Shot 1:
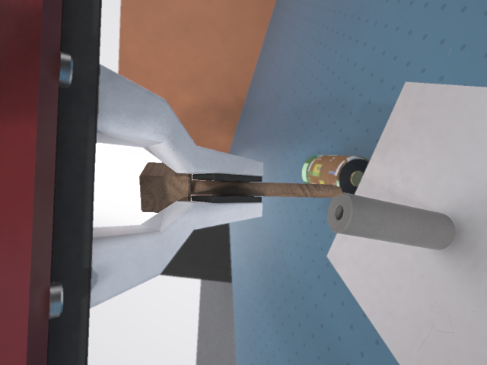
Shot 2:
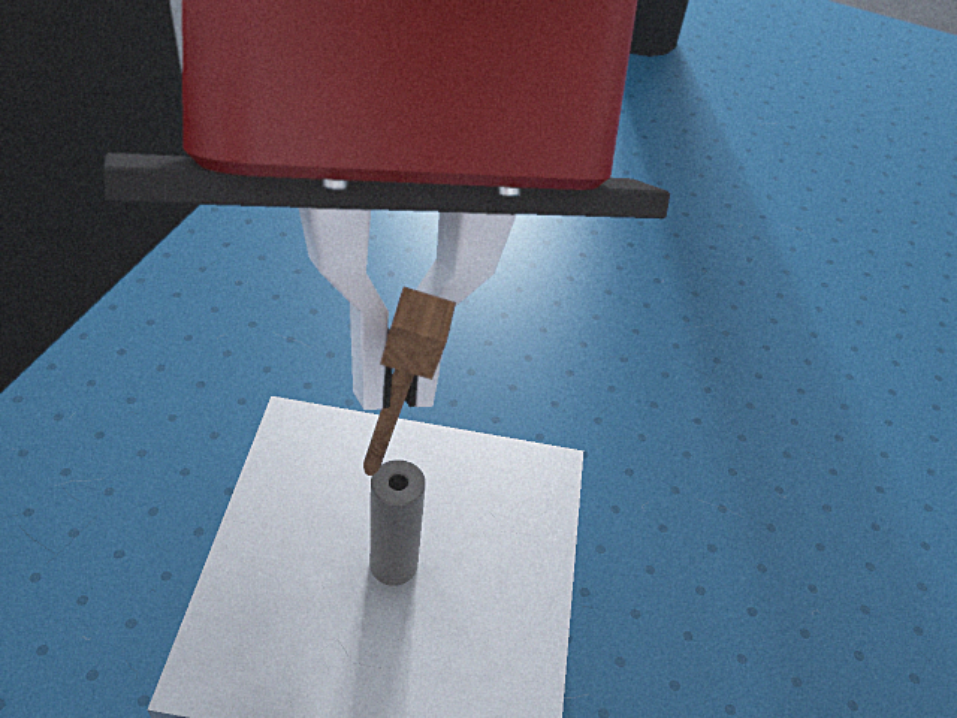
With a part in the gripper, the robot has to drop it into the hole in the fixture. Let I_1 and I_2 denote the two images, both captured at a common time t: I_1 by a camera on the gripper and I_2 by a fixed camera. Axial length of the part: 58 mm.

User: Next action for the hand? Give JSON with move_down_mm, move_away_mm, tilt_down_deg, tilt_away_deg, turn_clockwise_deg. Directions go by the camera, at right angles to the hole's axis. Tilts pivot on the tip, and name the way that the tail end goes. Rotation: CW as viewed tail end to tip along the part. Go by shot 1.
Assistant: {"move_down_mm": 6.5, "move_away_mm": 2.3, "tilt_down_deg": -9, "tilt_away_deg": -4, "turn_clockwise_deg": 0}

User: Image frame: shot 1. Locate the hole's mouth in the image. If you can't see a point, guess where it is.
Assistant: (338,212)

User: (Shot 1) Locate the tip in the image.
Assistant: (339,191)

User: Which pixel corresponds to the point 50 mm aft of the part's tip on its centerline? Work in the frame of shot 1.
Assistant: (173,186)

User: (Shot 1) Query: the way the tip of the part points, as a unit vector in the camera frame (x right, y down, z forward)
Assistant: [0.99, 0.03, 0.16]

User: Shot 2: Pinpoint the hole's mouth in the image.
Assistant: (398,481)

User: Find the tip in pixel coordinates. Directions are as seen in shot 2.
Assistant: (369,470)

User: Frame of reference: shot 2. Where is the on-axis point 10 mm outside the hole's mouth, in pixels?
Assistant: (399,457)

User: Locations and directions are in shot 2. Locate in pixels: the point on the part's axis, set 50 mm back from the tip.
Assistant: (416,338)

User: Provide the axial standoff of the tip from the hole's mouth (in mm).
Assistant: 2.6 mm

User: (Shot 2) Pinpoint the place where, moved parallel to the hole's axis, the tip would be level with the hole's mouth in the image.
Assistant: (369,476)

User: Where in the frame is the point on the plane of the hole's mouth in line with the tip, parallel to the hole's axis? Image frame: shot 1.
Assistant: (346,192)

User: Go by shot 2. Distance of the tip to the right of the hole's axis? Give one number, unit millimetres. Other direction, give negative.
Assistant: -6.8
